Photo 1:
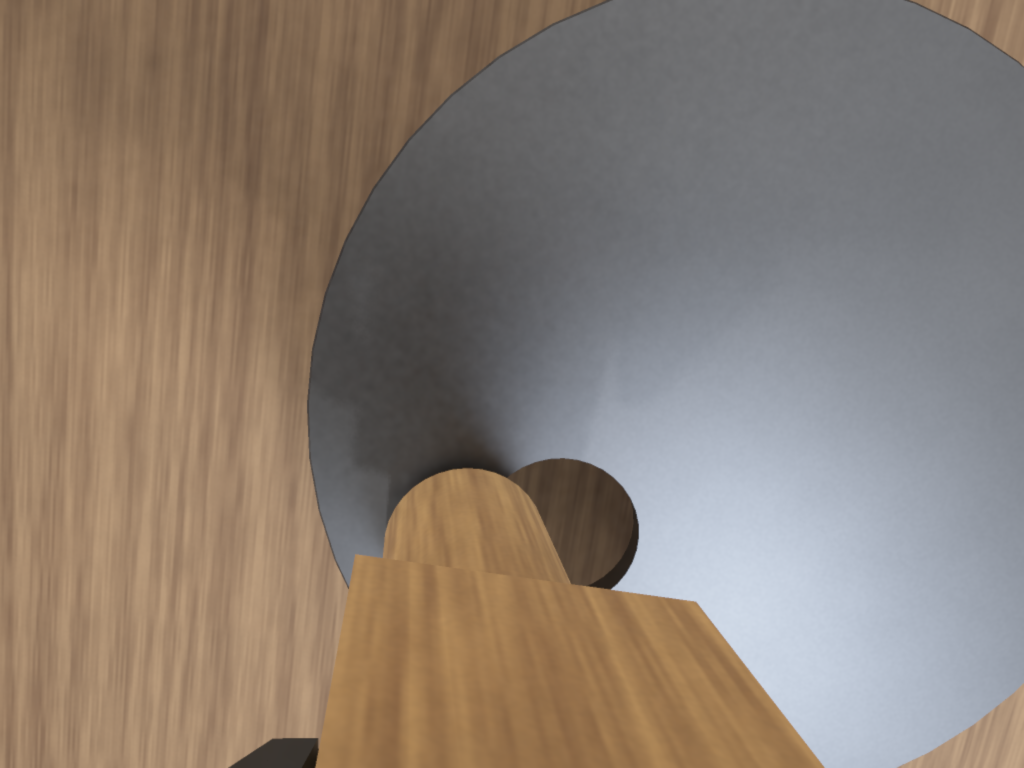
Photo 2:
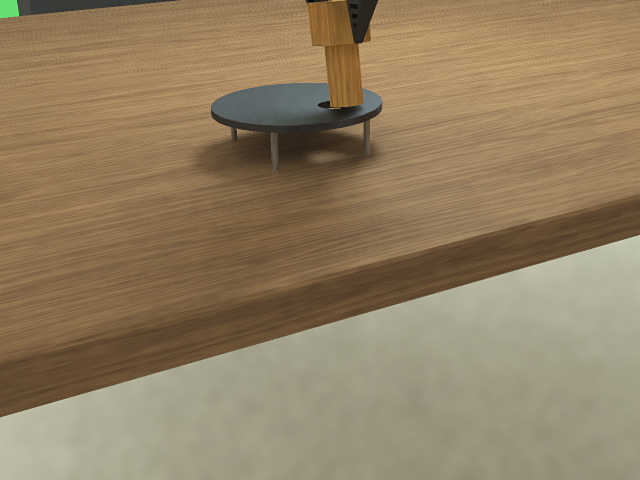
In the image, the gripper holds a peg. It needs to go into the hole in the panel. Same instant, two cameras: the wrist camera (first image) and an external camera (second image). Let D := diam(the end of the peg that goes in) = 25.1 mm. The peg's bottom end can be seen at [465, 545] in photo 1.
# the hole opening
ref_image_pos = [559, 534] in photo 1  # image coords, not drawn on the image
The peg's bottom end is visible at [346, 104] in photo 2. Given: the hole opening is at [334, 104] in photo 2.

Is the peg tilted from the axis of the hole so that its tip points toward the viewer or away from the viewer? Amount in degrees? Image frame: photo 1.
0.4 degrees toward
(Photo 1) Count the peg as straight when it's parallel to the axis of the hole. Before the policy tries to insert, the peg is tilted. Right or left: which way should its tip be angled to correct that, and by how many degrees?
Right, 7.4 degrees
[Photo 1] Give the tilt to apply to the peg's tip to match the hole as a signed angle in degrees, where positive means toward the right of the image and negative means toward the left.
+7.4°
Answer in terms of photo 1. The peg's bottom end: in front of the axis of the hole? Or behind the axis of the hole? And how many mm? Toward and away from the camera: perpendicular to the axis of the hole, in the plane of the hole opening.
0.6 mm behind
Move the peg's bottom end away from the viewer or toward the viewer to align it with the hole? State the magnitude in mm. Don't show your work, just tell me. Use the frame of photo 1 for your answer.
0.6 mm toward
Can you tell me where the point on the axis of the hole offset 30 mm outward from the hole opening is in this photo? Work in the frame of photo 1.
[575, 631]
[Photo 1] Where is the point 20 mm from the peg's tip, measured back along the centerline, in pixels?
[475, 607]
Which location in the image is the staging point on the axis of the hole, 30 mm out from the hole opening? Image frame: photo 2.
[333, 65]
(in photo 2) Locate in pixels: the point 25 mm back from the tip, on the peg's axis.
[343, 70]
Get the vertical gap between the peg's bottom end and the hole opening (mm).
2.8
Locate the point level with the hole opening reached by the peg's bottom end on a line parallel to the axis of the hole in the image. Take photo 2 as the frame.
[346, 107]
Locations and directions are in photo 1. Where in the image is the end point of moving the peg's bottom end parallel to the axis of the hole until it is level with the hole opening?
[466, 538]
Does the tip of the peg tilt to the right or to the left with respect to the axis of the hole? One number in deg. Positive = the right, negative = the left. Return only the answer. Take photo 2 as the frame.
4.2
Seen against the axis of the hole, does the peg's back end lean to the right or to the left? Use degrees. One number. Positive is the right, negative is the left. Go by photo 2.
-4.2
